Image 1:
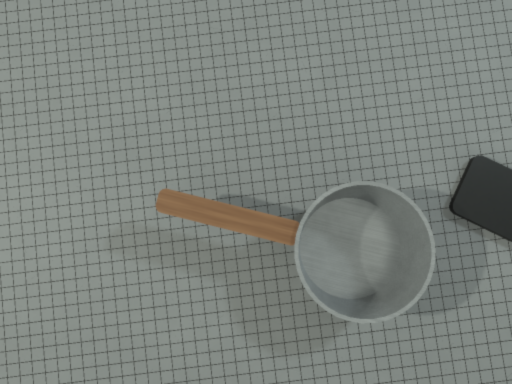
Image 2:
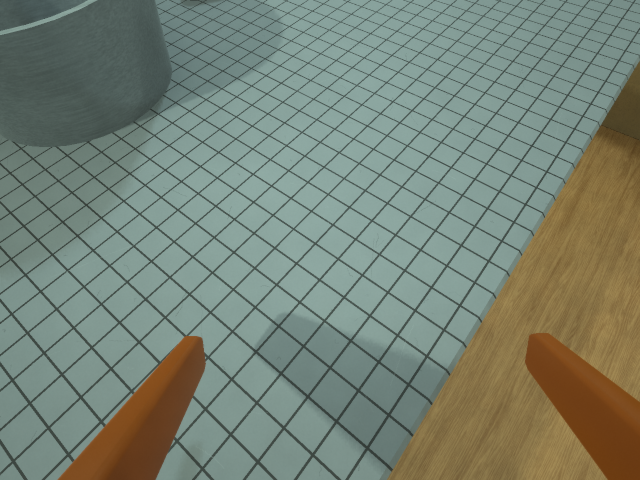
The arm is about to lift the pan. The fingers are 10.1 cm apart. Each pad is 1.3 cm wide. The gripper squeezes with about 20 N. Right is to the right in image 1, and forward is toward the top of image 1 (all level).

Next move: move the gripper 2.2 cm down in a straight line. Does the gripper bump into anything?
Yes.
